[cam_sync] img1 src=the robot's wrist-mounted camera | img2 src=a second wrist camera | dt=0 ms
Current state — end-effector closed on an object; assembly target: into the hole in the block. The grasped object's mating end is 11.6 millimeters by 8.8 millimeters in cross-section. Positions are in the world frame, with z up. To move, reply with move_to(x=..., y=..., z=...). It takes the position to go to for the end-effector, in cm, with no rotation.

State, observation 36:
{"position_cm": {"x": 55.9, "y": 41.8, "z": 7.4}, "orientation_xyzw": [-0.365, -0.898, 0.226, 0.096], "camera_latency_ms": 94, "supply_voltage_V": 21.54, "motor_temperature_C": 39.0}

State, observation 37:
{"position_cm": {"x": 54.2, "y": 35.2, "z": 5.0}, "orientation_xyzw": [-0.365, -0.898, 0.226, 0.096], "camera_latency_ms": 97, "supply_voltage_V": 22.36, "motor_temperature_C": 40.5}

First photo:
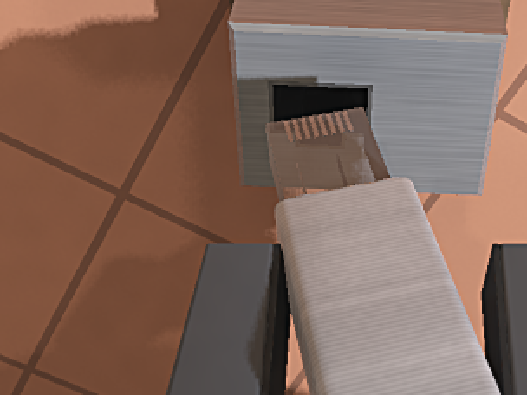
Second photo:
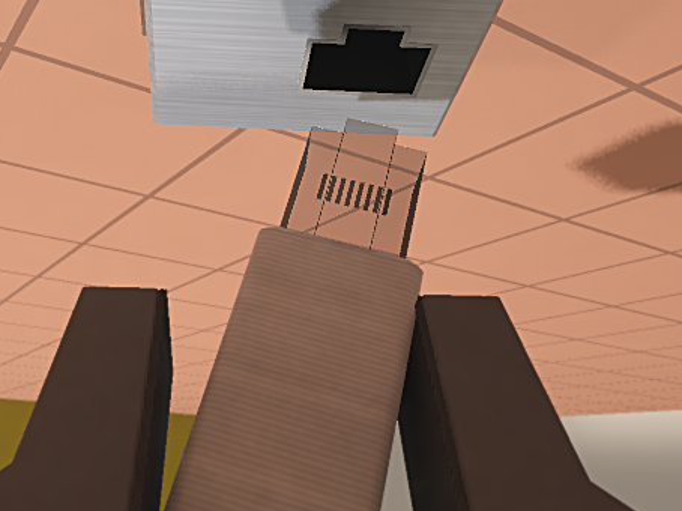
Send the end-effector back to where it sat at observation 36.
move_to(x=55.9, y=41.8, z=7.4)
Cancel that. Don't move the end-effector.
move_to(x=54.2, y=35.2, z=5.0)
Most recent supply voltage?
22.36 V
